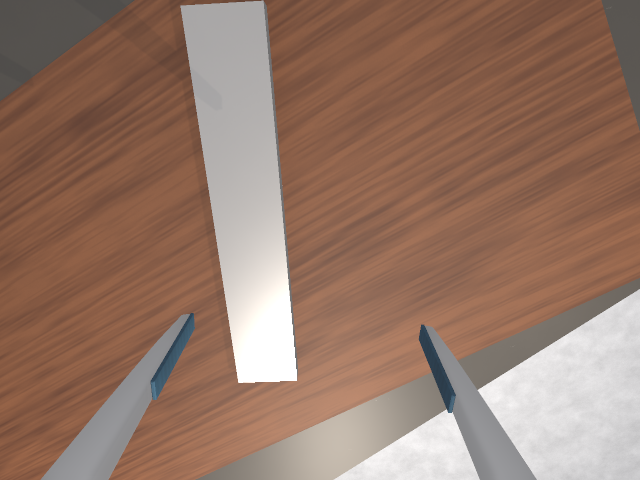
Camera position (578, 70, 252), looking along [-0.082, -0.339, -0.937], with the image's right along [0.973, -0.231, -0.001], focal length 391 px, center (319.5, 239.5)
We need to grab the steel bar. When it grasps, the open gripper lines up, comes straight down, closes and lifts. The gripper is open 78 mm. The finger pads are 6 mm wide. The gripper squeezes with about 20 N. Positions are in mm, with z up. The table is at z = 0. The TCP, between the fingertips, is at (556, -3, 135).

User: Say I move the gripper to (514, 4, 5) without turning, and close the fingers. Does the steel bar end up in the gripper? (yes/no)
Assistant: yes

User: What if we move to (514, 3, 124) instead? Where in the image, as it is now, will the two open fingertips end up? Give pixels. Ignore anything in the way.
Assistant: (92, 315) and (300, 325)

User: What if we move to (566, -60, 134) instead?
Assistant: (267, 436) and (463, 444)
